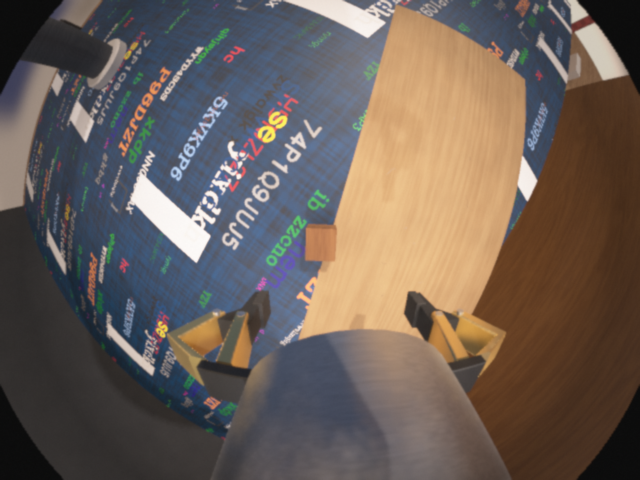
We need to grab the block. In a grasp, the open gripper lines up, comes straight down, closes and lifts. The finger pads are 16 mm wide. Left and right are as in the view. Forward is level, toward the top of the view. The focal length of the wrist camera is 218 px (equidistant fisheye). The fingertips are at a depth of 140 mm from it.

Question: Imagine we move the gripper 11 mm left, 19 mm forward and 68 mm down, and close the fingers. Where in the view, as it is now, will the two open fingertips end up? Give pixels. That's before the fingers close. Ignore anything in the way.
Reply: (274, 249) and (372, 250)

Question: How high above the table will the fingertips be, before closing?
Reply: 4 mm

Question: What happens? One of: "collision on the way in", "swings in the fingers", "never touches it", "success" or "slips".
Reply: success
